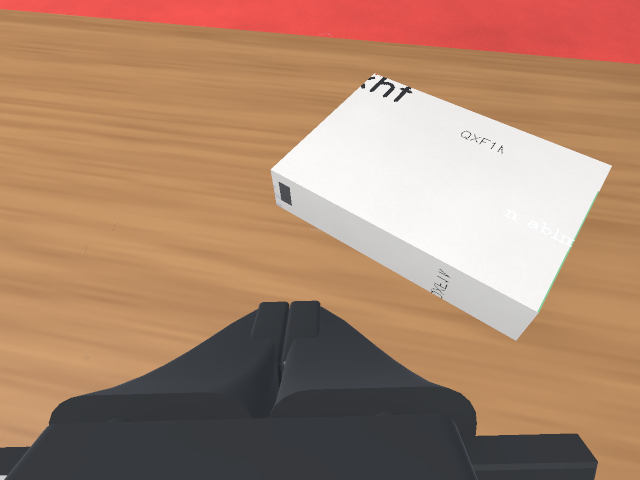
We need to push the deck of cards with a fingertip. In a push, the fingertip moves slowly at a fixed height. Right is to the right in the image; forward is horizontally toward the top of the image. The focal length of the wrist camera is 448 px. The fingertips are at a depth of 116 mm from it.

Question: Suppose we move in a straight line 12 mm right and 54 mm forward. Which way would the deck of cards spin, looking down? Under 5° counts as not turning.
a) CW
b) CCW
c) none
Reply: a

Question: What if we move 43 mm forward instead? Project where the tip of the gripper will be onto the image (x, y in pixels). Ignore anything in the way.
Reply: (295, 193)

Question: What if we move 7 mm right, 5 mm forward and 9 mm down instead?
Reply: (318, 313)

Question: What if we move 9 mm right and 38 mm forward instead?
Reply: (325, 204)
